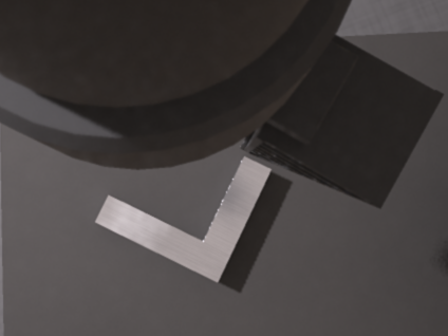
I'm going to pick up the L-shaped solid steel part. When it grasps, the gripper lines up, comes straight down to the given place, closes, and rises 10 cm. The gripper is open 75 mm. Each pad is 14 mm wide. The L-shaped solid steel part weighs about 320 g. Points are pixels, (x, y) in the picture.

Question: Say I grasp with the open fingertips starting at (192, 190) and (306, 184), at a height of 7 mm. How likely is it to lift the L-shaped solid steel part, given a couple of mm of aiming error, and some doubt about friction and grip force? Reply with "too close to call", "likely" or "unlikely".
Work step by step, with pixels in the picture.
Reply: Way in: clear.
The fingers overlap it by 7 mm from their tips.
Width at the pads: 29 mm
Once gripped, the pads press on it head-on.
Weight: about 320 g
Center of mass: (193, 224), 42 mm horizontally from the middle of where it's gripped
The pads can hold that.
Answer: likely
